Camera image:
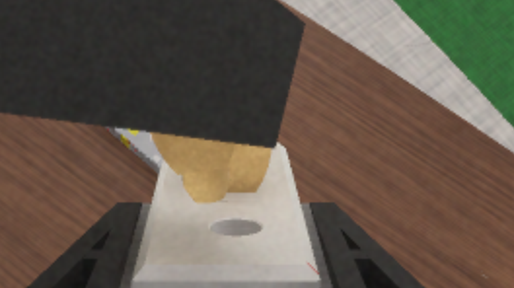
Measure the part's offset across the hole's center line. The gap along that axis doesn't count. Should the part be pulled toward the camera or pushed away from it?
pushed

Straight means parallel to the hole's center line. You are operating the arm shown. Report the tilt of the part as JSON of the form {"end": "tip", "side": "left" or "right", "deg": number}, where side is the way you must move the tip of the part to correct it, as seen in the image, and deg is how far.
{"end": "tip", "side": "left", "deg": 8.6}

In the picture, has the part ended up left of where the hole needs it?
Yes

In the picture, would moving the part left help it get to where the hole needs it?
No
